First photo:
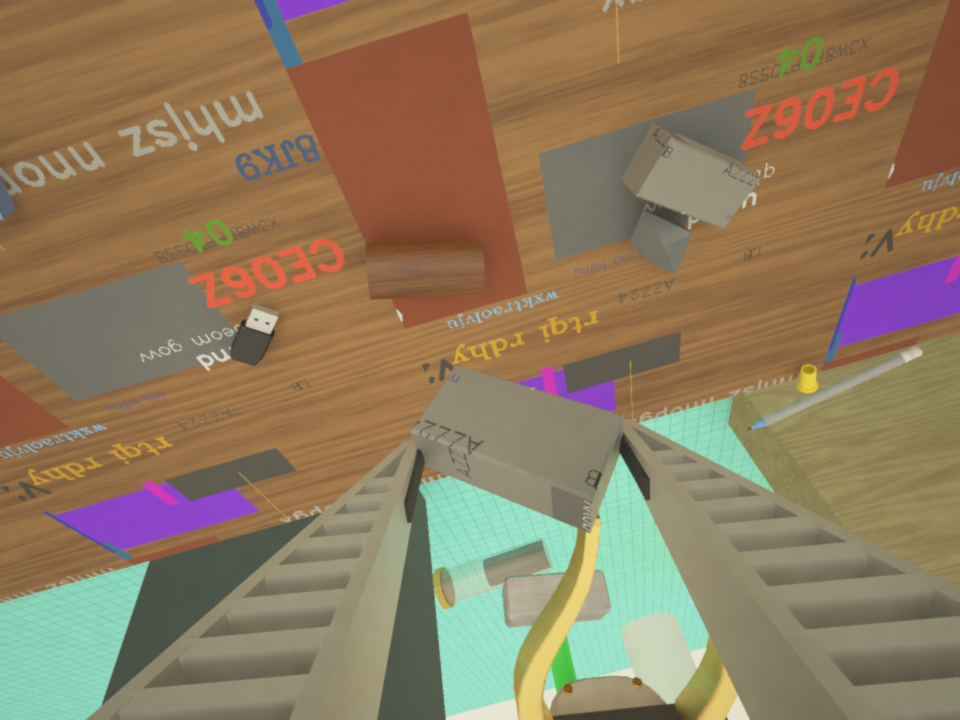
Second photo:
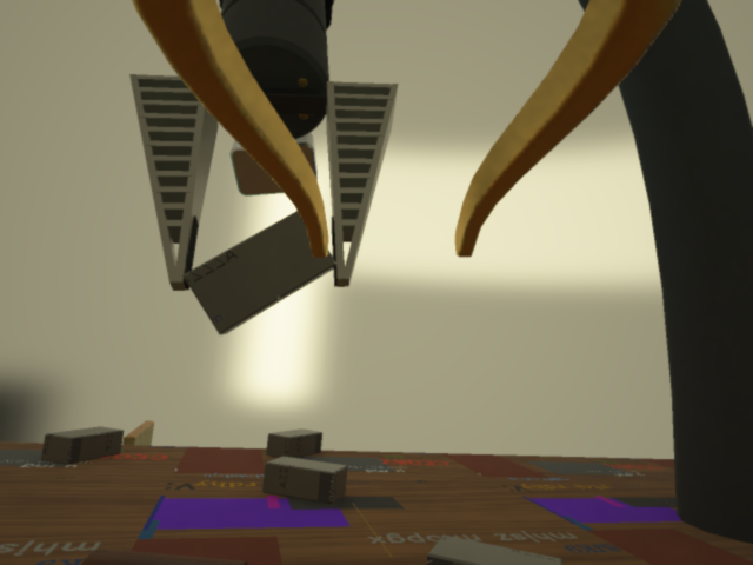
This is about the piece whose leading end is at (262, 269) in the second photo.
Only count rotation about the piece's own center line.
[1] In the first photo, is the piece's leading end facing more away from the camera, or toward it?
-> Away
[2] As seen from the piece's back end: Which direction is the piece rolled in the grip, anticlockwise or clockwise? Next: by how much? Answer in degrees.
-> Clockwise, 30°
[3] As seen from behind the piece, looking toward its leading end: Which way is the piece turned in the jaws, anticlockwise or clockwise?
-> Clockwise
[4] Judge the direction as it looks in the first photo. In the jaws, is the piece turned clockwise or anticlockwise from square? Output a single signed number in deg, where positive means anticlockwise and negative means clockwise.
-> -30
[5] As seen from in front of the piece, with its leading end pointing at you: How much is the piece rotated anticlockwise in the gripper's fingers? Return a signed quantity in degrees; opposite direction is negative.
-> 30
